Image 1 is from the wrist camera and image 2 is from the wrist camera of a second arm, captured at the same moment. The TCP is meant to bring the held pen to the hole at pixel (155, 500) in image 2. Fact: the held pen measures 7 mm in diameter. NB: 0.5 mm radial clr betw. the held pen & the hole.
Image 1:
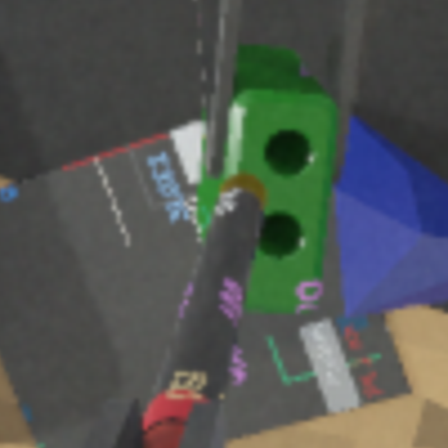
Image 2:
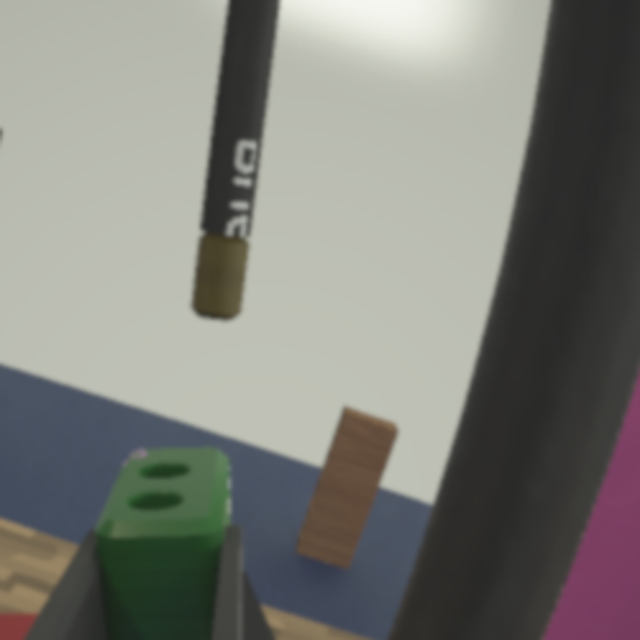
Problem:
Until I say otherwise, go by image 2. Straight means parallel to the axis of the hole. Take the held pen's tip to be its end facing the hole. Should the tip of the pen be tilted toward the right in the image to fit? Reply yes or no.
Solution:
yes
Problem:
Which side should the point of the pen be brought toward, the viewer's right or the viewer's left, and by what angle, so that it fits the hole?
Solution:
The viewer's right, 8.6°
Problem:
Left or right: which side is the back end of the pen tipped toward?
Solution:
Right
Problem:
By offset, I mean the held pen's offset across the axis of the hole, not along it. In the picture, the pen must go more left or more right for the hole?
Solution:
More left
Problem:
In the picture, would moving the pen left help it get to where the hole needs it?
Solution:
Yes
